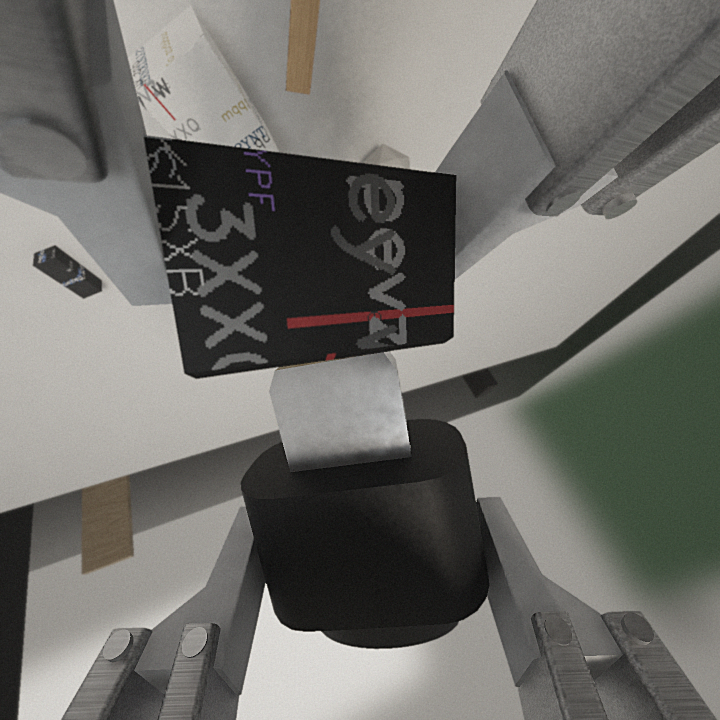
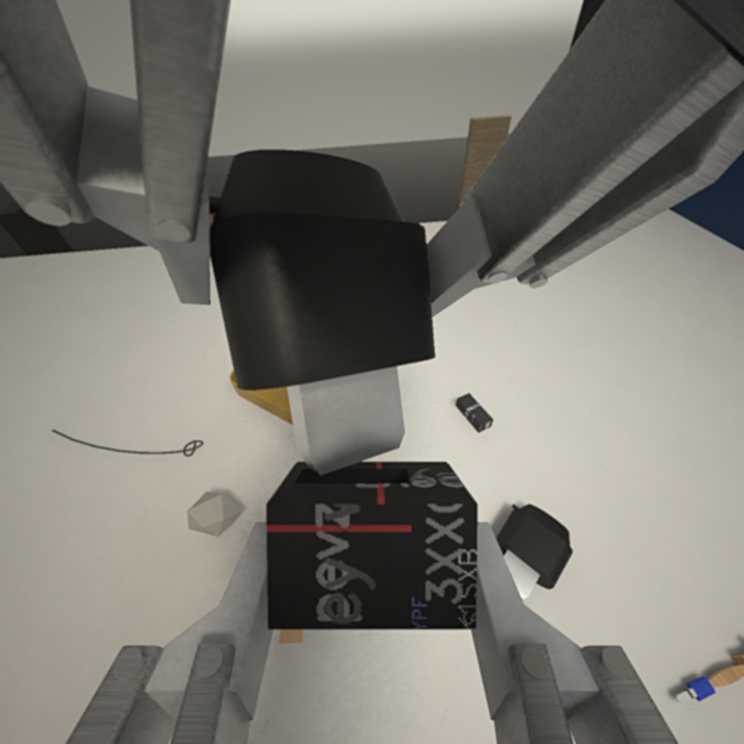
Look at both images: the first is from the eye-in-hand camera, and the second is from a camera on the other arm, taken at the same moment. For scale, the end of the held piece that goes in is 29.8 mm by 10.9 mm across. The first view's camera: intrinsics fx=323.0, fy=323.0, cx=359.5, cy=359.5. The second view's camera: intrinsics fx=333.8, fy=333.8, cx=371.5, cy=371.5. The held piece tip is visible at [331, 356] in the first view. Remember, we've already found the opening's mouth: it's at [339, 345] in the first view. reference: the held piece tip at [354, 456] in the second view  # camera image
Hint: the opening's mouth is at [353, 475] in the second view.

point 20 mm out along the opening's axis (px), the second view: [353, 403]
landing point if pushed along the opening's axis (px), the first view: [330, 342]
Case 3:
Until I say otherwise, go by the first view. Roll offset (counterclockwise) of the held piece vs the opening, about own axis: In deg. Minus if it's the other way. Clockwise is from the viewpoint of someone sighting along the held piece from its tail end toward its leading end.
+30.6
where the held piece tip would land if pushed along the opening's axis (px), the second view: [354, 468]
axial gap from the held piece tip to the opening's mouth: 3.6 mm
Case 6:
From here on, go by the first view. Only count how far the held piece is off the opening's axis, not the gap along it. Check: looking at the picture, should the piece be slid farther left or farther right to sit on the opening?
Farther right
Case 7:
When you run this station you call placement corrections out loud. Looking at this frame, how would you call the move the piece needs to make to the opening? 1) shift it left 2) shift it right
2
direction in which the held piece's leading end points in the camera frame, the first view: [-0.19, -0.96, -0.21]
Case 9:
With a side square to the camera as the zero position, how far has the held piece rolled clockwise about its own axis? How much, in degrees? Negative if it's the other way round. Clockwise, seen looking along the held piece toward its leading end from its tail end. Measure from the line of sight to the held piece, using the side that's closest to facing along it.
-12.5
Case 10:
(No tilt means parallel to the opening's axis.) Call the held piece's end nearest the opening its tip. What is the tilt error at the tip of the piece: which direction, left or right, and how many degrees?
Left, 8.1°
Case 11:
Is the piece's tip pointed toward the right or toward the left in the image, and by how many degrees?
Toward the left, 8.1°
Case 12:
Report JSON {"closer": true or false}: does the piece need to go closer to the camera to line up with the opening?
{"closer": true}
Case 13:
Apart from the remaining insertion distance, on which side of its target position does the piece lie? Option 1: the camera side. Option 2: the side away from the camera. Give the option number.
2
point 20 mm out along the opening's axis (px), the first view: [344, 429]
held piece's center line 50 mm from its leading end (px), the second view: [330, 282]
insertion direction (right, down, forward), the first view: [-0.05, -0.98, -0.22]
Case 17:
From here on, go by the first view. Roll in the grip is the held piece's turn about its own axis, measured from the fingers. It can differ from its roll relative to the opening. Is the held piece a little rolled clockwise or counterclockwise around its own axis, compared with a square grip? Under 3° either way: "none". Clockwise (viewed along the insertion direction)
counterclockwise
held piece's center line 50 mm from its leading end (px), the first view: [369, 533]
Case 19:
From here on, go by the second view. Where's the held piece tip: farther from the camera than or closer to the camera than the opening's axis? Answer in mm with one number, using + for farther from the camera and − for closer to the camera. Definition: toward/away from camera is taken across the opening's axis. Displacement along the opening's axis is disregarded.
+5.5
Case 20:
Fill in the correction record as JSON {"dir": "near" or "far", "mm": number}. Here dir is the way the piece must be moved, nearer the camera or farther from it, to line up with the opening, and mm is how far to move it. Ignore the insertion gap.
{"dir": "near", "mm": 5.5}
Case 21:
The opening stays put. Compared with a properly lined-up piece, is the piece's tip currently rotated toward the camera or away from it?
The tip is rotated 3.1° away from the camera.
